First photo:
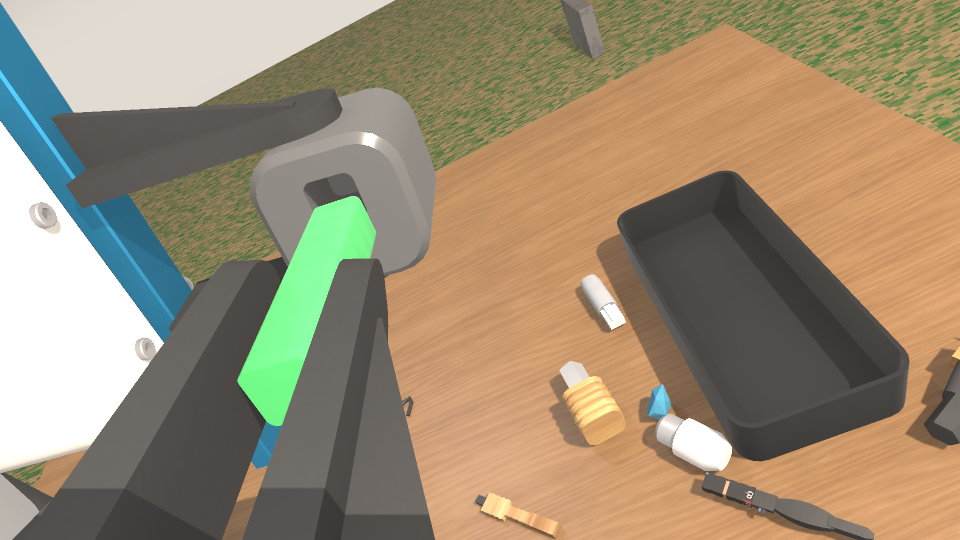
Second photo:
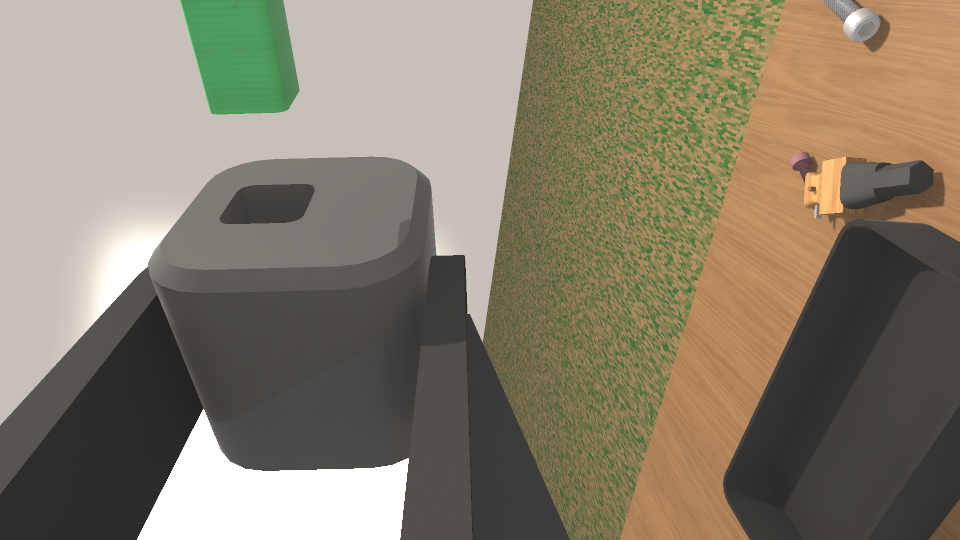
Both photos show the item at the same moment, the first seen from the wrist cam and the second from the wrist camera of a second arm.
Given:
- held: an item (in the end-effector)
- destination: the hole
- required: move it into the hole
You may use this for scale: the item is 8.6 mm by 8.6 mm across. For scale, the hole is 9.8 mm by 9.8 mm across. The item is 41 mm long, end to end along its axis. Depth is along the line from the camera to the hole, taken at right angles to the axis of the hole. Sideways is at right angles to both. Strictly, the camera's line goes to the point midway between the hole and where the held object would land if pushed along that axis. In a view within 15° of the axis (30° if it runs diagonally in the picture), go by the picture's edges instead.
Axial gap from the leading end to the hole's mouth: 11 mm
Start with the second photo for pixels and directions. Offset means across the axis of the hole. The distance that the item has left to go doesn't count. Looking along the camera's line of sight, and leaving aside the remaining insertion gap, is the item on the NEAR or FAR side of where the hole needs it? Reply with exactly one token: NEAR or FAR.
FAR
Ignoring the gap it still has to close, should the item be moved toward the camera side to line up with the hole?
Yes
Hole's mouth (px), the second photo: (269, 202)
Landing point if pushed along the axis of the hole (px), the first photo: (355, 195)
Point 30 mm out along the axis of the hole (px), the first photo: (298, 290)
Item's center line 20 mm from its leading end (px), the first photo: (322, 289)
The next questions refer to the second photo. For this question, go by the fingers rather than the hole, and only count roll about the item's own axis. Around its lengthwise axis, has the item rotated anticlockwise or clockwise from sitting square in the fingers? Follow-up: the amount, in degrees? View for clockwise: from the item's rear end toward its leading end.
18° anticlockwise
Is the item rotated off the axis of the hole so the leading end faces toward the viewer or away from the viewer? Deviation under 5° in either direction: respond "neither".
neither
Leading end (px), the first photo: (345, 223)
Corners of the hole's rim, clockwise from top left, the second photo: (241, 185), (318, 183), (300, 222), (214, 224)
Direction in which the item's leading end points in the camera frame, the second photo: [0.01, 0.82, 0.57]
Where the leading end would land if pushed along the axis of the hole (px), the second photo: (277, 187)
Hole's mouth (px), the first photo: (335, 201)
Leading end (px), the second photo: (256, 100)
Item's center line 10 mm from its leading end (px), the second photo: (236, 8)
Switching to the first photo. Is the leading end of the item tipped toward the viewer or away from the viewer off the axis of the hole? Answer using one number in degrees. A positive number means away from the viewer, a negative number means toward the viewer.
0
